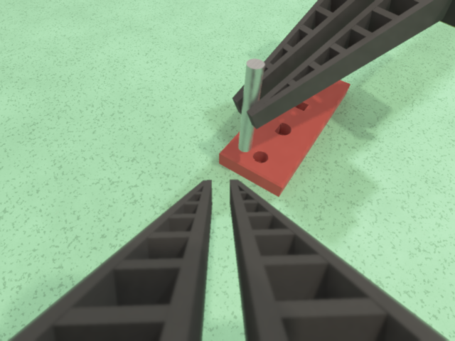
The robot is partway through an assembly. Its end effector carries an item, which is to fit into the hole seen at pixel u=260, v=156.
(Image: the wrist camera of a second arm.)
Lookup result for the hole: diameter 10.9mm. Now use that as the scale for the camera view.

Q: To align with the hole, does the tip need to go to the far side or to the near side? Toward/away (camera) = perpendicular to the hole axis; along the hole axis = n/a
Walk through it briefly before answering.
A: Tip at (245,147), hole at (260,156)
Gap along the axis ≈ 19.0 mm
Pushed straight in, it lands at (242,164)
Its miss has a component of 11.0 px to the near side
Scale that way ≈ 1.09 px/mm
Offset = 11.0 / 1.09 = 10.1 mm
=> Far side
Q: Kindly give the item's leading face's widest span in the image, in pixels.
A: 13
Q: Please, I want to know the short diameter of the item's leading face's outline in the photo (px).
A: 10
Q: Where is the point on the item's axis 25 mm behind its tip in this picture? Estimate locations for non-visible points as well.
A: (248,117)
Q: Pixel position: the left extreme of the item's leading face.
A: (238,145)
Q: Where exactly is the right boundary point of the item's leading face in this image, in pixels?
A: (251,148)
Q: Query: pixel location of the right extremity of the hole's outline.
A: (268,157)
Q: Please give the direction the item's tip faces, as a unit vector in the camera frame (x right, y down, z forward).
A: [-0.03, 0.59, 0.81]
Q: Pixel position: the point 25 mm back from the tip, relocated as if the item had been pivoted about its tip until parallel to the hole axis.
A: (248,117)
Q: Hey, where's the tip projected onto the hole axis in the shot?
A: (264,138)
